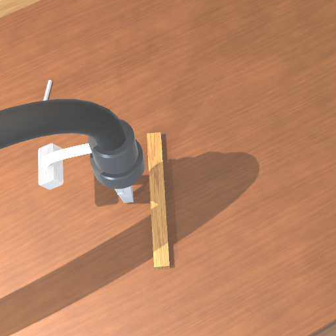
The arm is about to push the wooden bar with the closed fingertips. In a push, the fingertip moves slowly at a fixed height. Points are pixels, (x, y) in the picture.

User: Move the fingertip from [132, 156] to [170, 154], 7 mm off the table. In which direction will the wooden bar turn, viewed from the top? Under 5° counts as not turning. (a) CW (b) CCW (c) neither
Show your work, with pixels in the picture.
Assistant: In the picture, it goes mostly right.
The center of mass is at [157, 198].
The push's line passes above the center of mass.
Pushing right, above the center of mass, turns it clockwise.
Answer: a
